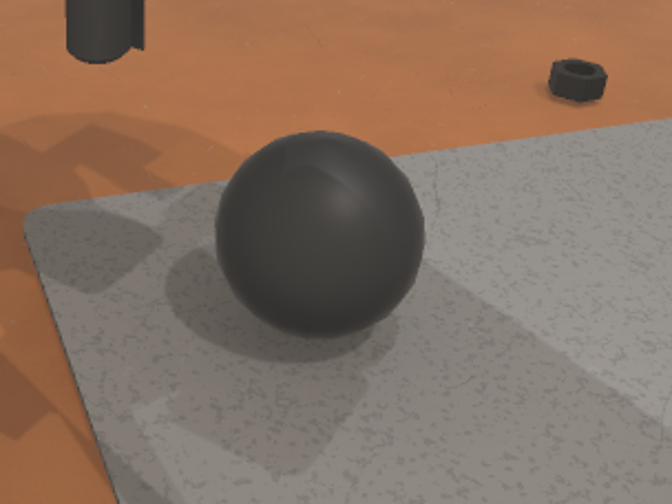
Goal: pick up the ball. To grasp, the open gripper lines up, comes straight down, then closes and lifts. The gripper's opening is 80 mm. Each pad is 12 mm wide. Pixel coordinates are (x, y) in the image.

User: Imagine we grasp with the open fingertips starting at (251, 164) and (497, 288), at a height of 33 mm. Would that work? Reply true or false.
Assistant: true
